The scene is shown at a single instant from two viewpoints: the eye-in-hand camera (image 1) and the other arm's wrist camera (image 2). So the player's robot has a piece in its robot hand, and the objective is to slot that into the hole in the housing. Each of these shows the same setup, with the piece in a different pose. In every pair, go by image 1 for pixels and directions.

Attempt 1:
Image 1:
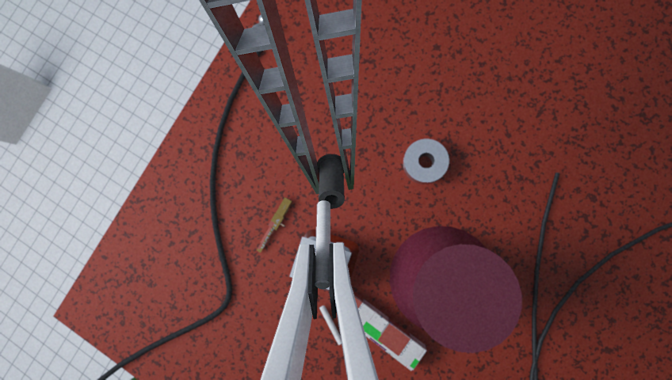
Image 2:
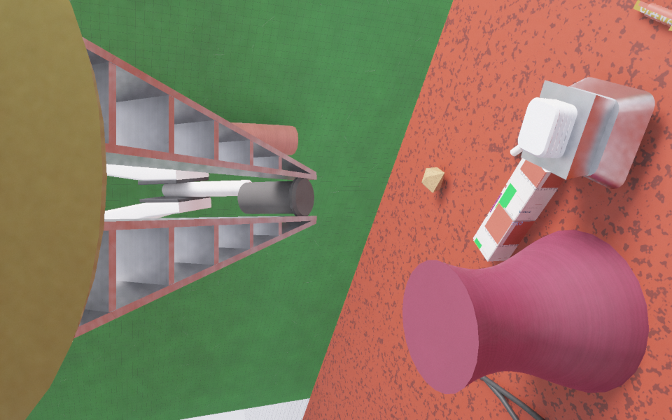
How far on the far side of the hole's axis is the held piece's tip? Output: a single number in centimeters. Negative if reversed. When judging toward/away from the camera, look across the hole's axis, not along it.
+0.25
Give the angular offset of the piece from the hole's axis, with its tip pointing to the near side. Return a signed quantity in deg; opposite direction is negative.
0
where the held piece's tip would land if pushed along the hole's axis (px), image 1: [324, 203]
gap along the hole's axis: 0.02 cm

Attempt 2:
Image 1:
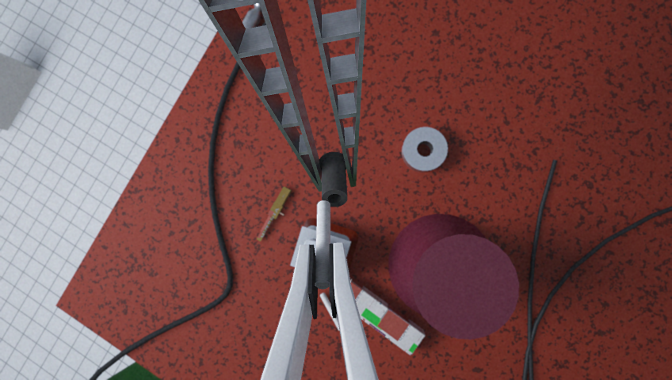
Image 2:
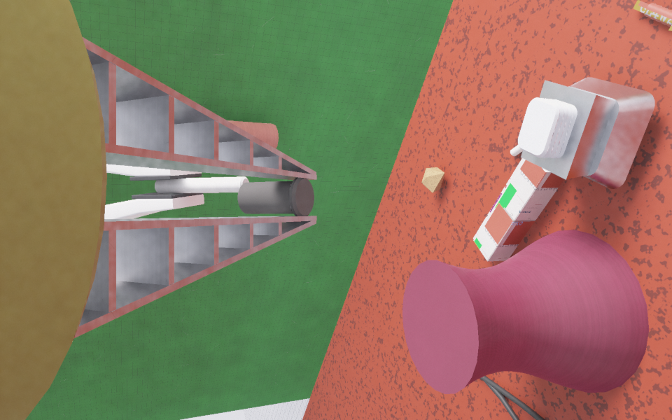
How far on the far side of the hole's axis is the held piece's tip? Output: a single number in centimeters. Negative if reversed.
+0.19
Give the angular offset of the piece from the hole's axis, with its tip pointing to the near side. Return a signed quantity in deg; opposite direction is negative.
-3
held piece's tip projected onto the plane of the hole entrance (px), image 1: [324, 201]
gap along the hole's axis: 0.14 cm

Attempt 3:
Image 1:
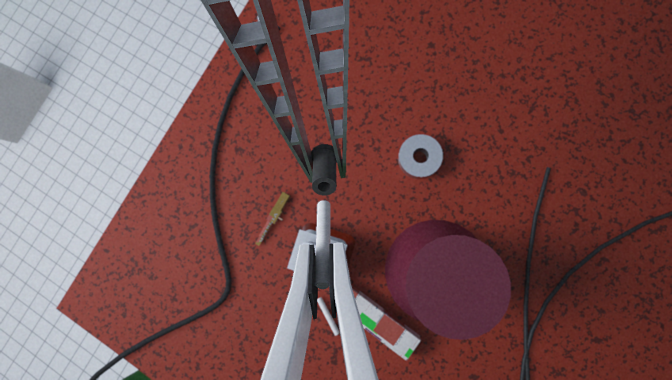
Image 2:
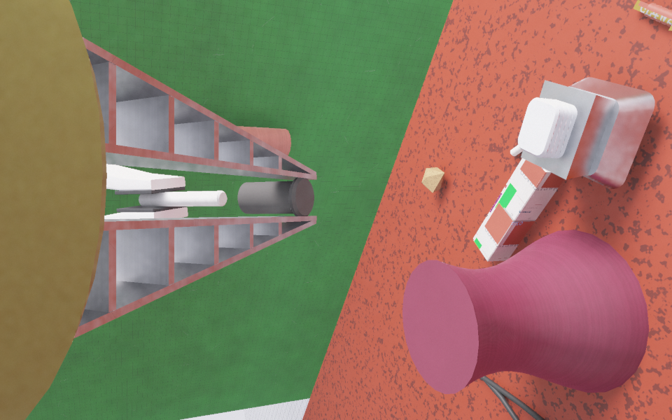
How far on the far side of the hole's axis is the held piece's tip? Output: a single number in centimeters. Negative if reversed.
0.00
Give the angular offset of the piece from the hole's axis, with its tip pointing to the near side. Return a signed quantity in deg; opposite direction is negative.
0
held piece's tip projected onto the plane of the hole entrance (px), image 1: [324, 186]
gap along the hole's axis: 1.12 cm

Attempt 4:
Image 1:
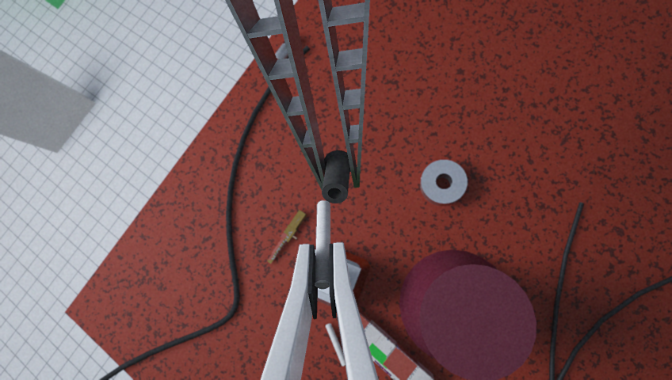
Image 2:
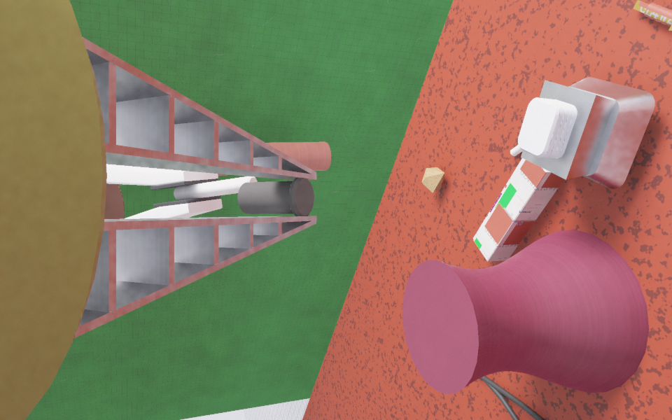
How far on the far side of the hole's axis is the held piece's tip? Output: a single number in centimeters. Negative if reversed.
+0.62
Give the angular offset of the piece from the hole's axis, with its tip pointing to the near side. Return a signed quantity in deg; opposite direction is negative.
+4
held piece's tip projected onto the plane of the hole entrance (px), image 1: [324, 202]
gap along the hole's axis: 0.08 cm
